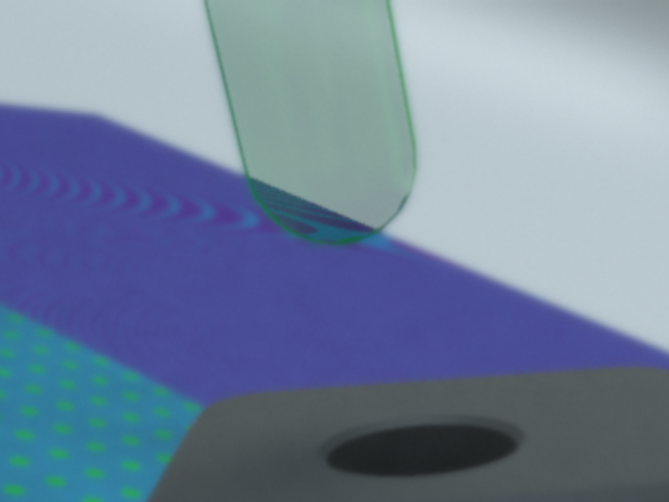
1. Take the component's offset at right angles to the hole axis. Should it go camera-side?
Yes.
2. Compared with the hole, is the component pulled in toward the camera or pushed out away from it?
Pushed out
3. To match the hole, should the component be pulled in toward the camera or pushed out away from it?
Pulled in
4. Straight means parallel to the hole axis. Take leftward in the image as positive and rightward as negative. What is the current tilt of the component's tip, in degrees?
-6°
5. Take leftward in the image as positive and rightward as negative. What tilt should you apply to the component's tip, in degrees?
6°
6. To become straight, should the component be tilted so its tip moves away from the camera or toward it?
It should be tilted so its tip moves toward the camera.
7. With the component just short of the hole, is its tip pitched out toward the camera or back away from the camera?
Back away from the camera
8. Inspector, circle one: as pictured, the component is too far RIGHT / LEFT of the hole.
Left
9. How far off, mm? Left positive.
3.8 mm
